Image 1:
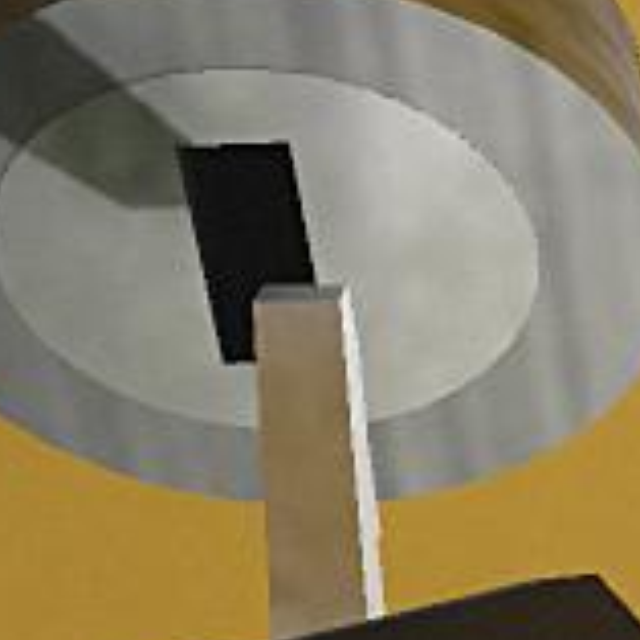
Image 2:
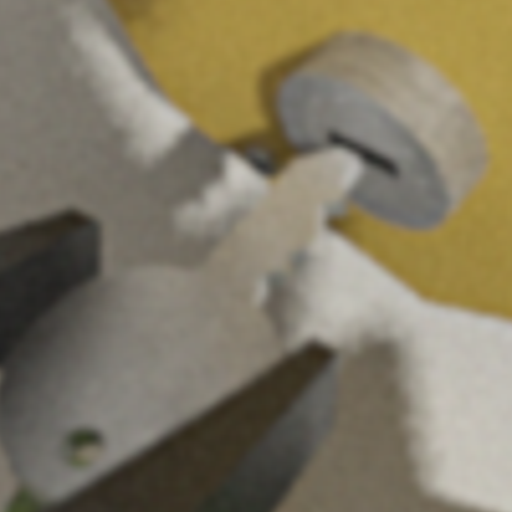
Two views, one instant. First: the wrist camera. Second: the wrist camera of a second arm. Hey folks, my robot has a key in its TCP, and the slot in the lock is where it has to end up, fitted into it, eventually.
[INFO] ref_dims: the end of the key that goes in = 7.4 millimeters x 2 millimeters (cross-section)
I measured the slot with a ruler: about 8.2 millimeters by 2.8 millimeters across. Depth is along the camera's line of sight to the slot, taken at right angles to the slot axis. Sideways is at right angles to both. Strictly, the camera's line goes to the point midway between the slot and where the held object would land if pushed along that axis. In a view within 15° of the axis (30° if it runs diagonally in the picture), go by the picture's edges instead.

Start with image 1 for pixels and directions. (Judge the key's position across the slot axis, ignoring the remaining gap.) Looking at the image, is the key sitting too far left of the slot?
No

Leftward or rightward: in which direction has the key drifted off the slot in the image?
Rightward

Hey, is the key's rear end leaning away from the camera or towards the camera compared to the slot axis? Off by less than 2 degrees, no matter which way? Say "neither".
neither
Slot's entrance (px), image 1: (254, 255)
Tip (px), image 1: (310, 315)
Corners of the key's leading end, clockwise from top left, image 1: (262, 285), (346, 283), (358, 344), (275, 345)
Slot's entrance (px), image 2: (363, 153)
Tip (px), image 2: (350, 159)
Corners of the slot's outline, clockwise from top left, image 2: (326, 126), (397, 161), (400, 180), (330, 145)
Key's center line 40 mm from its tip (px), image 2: (67, 478)
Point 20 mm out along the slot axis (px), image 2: (230, 303)
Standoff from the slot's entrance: 2.0 mm
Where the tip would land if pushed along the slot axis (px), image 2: (363, 145)
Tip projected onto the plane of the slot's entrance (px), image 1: (306, 257)
